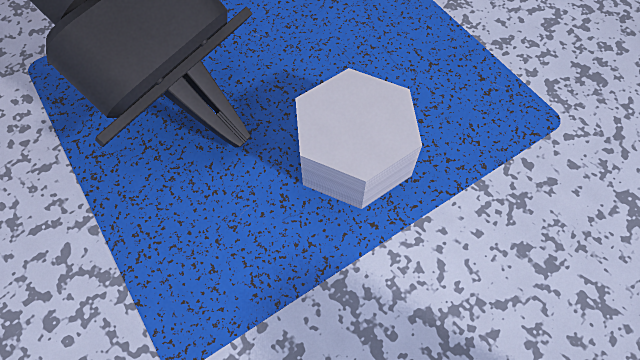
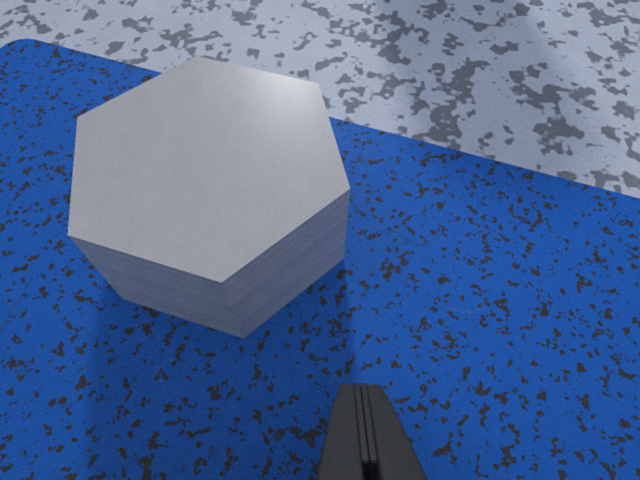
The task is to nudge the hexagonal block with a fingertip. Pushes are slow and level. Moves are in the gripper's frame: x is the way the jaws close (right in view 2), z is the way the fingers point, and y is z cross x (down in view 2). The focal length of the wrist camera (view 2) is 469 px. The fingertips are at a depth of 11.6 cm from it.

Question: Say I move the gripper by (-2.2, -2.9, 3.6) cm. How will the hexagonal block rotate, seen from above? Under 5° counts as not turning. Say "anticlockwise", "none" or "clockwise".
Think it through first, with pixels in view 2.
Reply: The push goes from (359, 396) to (281, 236).
In view 2, it goes mostly up.
The center of mass is at (219, 192). Projected to the push's height, it's at (223, 208).
The push's line passes right of the center of mass.
Pushing up, right of the center of mass, turns it counterclockwise.
Answer: anticlockwise

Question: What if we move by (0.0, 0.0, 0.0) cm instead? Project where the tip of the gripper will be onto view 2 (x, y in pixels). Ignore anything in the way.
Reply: (361, 396)
